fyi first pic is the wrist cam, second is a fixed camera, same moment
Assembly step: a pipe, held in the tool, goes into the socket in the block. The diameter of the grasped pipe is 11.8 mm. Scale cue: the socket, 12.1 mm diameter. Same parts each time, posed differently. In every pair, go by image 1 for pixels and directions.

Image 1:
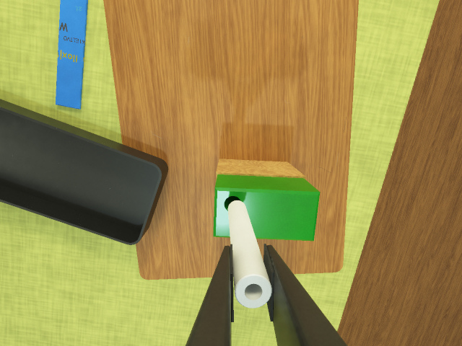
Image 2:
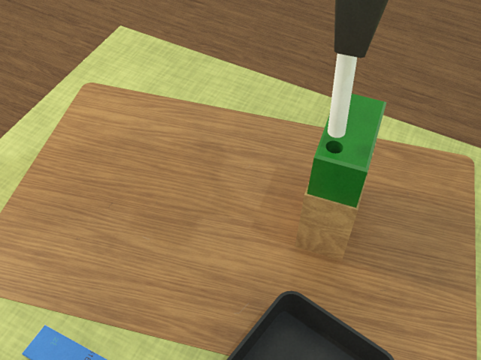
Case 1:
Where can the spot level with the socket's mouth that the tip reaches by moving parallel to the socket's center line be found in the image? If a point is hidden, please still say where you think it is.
(236, 202)

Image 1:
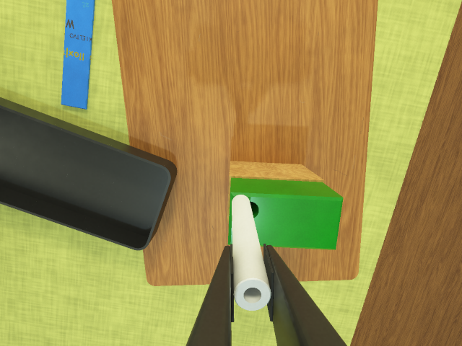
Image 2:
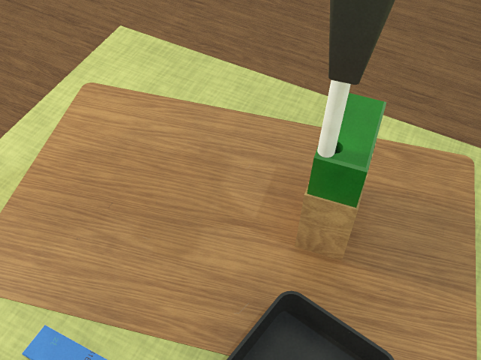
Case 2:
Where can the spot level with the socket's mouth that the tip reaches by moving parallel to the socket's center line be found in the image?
(240, 203)

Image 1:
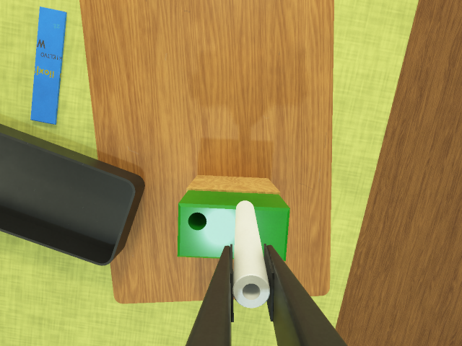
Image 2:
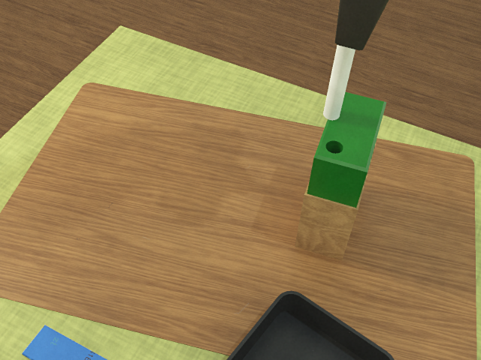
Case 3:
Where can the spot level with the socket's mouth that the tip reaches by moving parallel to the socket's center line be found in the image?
(244, 209)

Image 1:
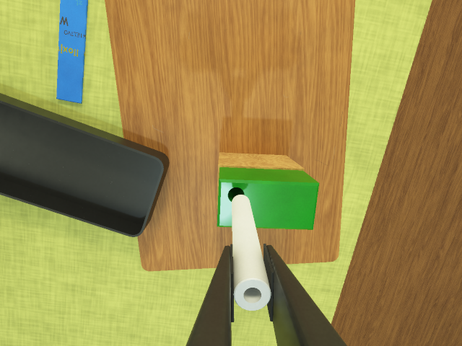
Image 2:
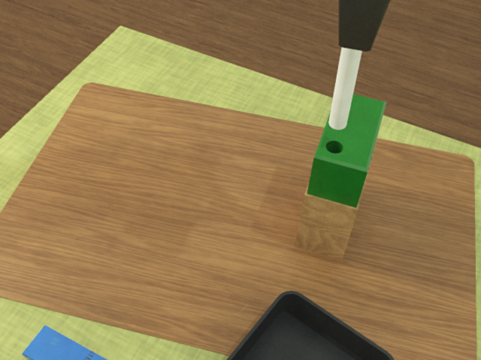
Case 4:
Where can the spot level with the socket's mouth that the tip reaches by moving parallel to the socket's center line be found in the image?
(238, 193)

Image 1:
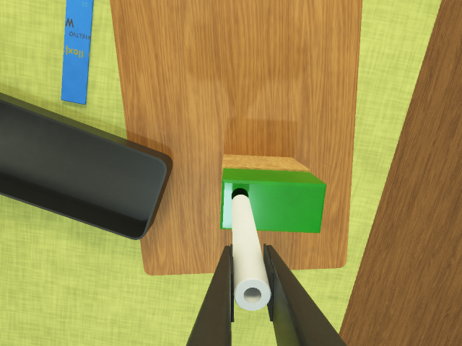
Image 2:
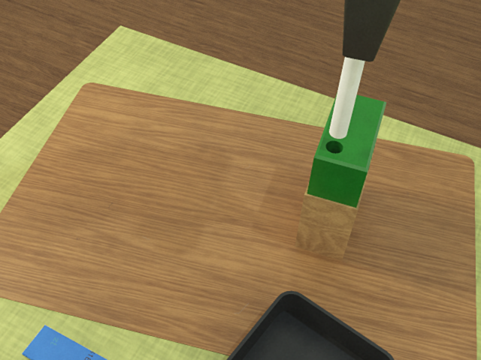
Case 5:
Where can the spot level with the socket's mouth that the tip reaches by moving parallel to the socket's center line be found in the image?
(239, 196)
